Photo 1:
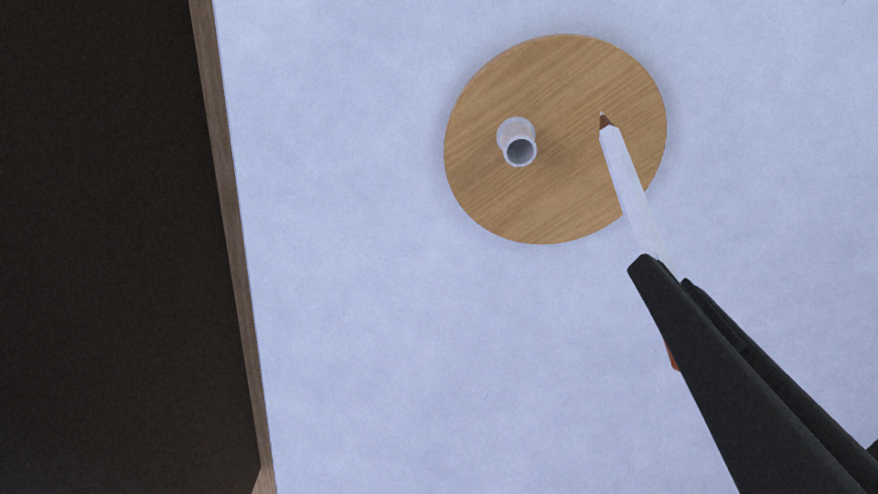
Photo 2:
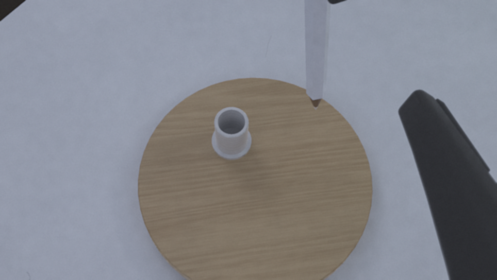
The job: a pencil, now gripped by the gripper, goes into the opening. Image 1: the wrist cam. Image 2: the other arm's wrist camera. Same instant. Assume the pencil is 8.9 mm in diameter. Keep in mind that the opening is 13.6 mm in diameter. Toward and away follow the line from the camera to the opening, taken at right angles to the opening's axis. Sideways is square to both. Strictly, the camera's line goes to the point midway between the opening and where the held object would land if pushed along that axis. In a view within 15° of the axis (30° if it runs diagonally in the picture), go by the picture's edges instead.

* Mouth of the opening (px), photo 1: [520, 151]
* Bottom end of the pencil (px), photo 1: [600, 112]
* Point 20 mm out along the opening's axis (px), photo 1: [525, 168]
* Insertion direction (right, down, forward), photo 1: [0.05, -0.55, 0.83]
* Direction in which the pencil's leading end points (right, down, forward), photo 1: [0.10, -0.67, 0.74]
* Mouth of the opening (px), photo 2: [231, 121]
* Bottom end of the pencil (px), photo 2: [315, 108]
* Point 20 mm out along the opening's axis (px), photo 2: [231, 102]
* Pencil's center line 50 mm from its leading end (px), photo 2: [316, 61]
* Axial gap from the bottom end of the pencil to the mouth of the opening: 9.6 mm
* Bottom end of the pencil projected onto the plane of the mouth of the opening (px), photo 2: [313, 118]
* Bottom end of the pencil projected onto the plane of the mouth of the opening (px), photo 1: [595, 105]

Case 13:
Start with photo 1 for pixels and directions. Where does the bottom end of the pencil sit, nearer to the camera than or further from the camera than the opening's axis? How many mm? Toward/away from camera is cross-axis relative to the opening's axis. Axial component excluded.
Nearer, 1.9 mm

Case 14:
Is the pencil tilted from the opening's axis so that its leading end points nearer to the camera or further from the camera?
Nearer

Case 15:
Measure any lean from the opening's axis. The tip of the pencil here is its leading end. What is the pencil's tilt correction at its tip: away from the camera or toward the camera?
The tip needs 5° away from the camera.

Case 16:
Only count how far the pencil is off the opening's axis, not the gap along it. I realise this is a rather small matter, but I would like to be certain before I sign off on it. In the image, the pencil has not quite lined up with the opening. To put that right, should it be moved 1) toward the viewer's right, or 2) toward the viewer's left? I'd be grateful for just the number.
2

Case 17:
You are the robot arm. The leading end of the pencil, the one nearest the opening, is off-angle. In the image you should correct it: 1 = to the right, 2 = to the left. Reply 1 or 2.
2

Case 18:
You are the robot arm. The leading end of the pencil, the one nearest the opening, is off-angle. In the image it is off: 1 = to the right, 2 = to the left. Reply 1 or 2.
1
